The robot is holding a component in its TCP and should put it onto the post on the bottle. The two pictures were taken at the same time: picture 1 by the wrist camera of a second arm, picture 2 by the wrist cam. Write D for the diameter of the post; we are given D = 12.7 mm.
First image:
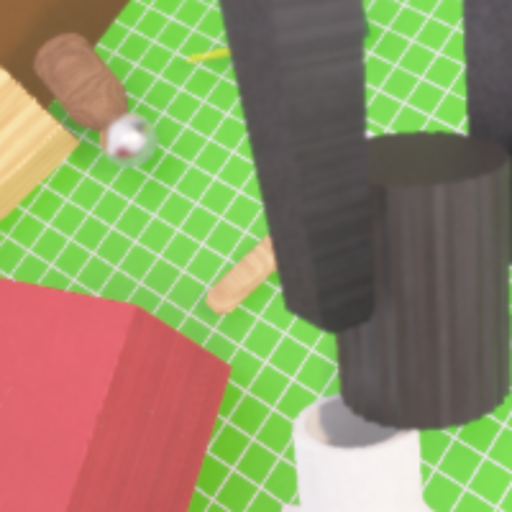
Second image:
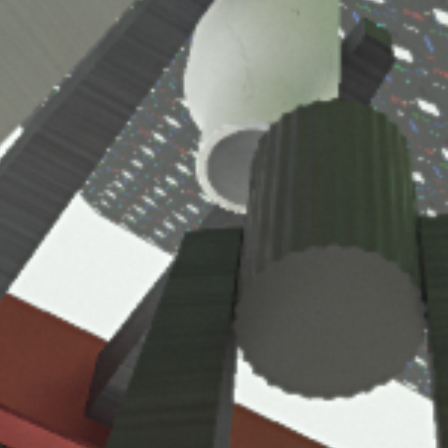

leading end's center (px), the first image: (425, 385)
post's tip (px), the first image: (355, 420)
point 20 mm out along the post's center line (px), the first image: (342, 238)
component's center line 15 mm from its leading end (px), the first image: (420, 255)
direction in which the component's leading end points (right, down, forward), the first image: [0.02, 0.92, 0.38]
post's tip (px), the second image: (252, 168)
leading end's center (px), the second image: (332, 168)
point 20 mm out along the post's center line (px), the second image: (238, 286)
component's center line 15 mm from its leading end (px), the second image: (331, 253)
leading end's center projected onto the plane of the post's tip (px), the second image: (332, 165)
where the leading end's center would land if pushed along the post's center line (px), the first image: (425, 390)
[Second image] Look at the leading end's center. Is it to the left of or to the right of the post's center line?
right
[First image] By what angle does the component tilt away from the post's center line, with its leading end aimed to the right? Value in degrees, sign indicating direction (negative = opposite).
0
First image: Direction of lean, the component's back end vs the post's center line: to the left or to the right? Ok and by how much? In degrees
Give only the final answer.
0°
